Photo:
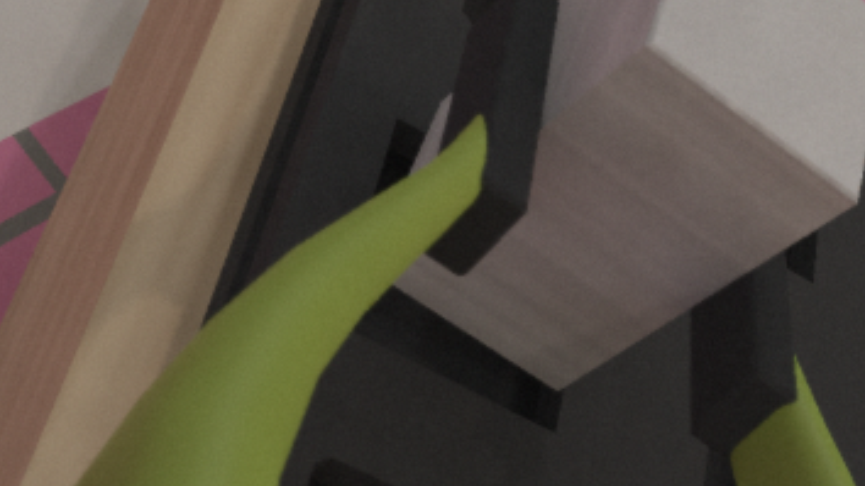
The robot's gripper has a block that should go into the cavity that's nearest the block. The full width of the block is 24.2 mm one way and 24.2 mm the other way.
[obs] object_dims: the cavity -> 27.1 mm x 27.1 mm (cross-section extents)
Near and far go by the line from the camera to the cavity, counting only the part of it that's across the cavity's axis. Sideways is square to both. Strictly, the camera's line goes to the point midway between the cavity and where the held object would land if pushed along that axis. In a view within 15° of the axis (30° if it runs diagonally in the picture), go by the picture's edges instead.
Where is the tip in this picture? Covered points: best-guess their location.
[496, 244]

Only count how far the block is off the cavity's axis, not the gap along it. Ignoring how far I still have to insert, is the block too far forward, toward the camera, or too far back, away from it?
It's too far back.

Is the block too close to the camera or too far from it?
Too far

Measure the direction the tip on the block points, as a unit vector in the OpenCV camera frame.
[-0.62, 0.46, 0.63]

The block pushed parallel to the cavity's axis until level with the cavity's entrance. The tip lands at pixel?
[478, 257]

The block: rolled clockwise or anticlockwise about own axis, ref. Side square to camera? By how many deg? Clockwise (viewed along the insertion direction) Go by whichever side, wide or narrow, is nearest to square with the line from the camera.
Anticlockwise, 25°

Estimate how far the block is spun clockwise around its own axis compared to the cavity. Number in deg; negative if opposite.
6

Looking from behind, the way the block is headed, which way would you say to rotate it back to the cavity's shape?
Counterclockwise.

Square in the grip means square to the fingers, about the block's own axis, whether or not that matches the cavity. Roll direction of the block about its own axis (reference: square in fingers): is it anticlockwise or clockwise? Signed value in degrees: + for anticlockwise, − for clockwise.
1

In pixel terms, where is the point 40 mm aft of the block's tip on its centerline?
[734, 65]
